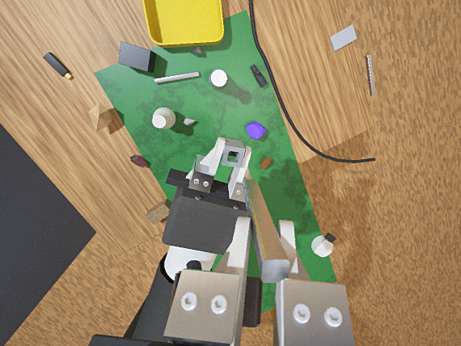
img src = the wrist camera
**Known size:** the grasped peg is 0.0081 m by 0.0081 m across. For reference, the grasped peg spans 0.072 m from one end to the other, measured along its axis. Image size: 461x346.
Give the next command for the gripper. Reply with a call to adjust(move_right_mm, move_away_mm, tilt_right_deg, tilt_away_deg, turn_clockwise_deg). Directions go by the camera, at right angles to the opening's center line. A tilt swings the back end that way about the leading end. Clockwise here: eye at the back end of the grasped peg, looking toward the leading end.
adjust(-3.0, -1.8, 2, 4, 8)
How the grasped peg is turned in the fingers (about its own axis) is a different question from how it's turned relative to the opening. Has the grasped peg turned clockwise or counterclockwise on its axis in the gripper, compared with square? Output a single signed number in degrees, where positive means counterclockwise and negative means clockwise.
-0.1
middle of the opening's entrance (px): (233, 157)
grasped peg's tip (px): (249, 185)
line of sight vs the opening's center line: 17.4°
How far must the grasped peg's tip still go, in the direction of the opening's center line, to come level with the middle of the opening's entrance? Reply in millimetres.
Can't tell exactly at this size: probably 44 to 64 mm. A closer look would help.
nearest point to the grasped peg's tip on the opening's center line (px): (243, 185)
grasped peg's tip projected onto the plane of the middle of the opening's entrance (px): (237, 157)
